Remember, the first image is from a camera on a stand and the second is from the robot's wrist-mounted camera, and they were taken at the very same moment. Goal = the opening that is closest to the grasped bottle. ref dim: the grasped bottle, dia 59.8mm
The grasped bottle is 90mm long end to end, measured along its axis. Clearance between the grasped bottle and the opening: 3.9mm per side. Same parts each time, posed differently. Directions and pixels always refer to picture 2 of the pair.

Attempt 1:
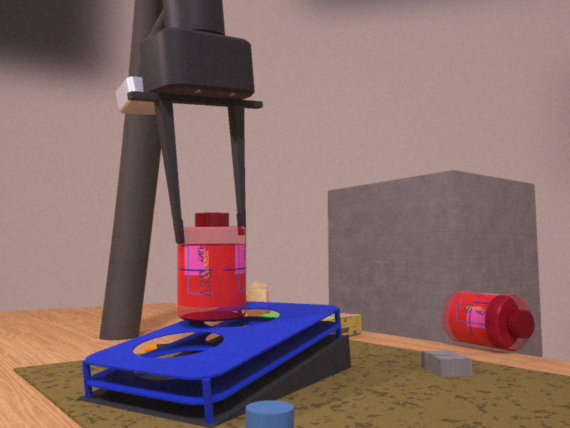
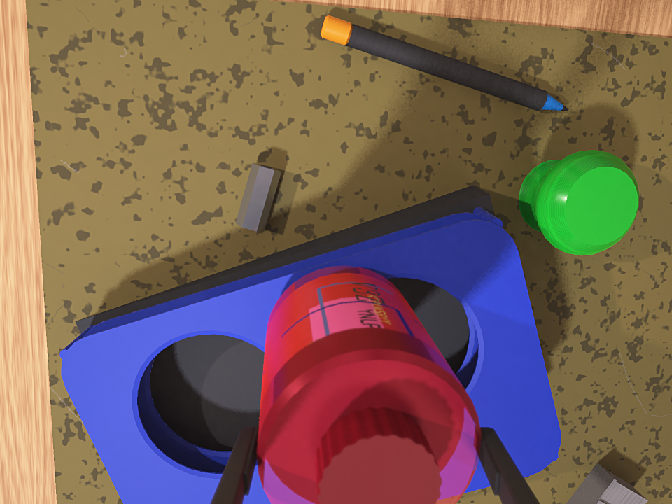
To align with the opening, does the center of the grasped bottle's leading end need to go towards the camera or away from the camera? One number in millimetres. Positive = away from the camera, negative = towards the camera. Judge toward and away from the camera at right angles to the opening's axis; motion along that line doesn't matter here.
14.4
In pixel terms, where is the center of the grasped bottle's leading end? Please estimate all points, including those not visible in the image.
(340, 335)
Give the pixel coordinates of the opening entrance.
(398, 355)

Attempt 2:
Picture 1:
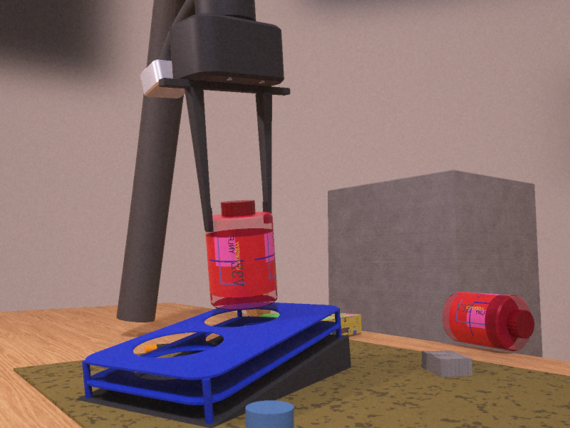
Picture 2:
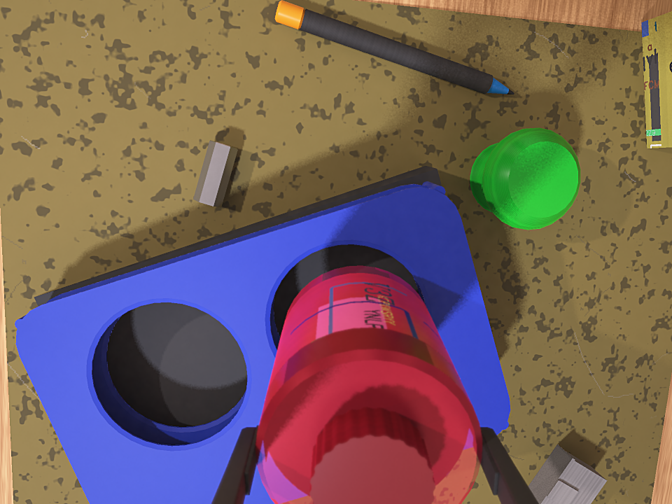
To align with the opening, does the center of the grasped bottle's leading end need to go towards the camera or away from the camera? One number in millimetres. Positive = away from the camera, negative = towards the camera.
-1.6
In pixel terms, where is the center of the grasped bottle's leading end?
(357, 335)
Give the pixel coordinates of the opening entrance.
(348, 321)

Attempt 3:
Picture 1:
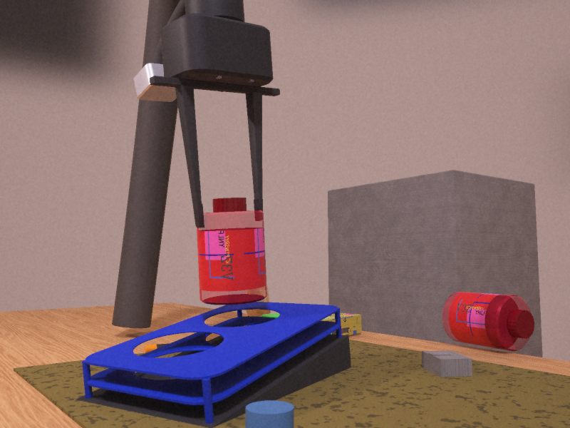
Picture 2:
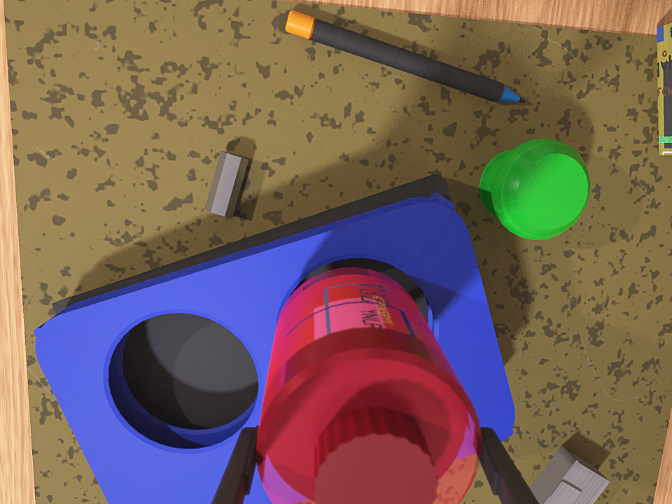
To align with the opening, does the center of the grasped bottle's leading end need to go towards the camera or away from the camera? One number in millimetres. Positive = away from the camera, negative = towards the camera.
5.3
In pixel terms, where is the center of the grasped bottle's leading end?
(349, 336)
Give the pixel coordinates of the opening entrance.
(357, 333)

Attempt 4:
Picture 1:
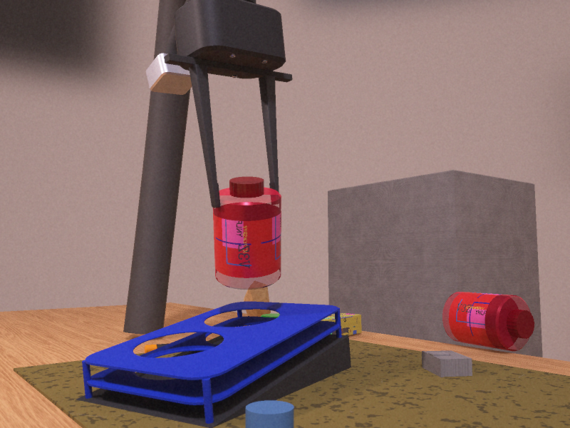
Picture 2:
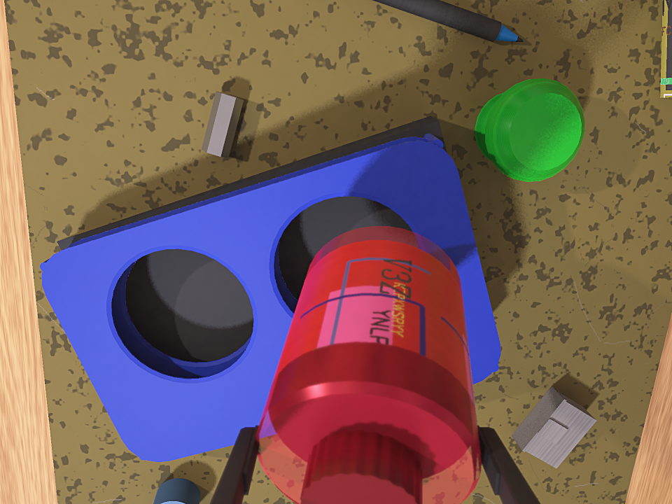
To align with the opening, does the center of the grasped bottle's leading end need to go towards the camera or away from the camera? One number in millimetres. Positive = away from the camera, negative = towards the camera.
3.1
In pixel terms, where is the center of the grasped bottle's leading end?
(382, 290)
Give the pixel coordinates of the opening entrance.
(347, 269)

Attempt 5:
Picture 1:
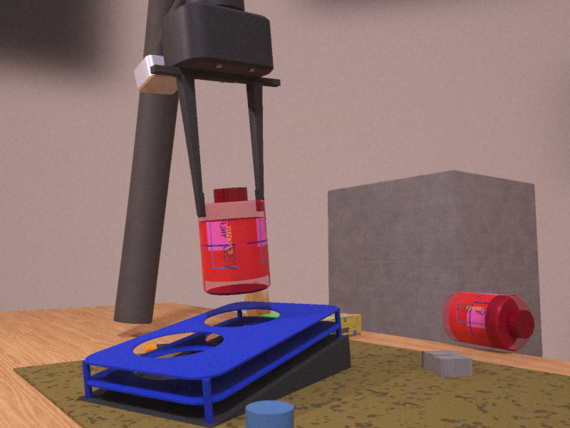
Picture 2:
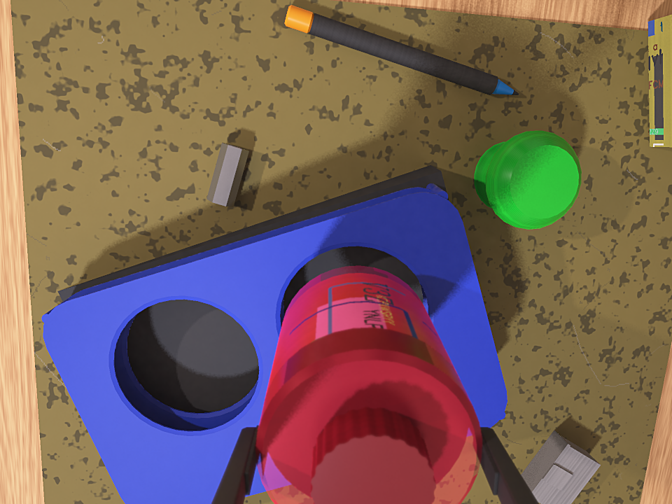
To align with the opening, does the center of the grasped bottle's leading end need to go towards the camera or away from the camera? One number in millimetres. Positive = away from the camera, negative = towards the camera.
3.0
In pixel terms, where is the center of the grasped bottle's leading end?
(355, 335)
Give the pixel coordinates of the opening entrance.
(354, 318)

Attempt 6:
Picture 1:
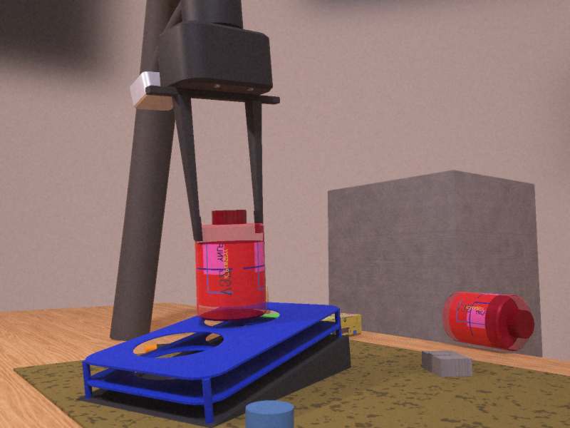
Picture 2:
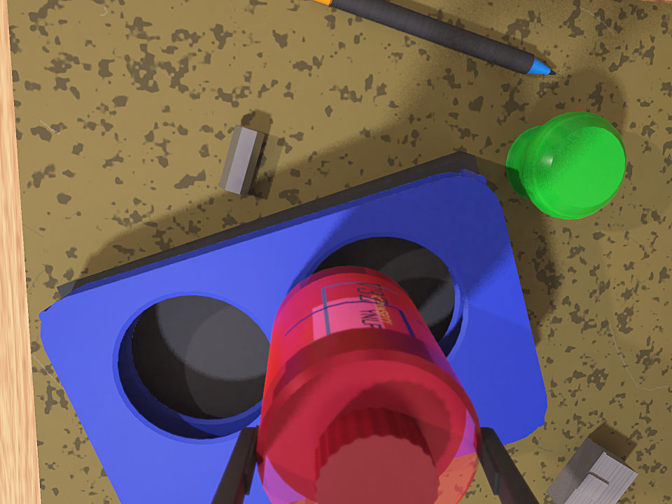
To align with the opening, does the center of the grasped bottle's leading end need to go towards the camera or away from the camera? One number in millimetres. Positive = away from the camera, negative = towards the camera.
-3.7
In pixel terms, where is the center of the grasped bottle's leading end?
(346, 335)
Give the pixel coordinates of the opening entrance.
(381, 316)
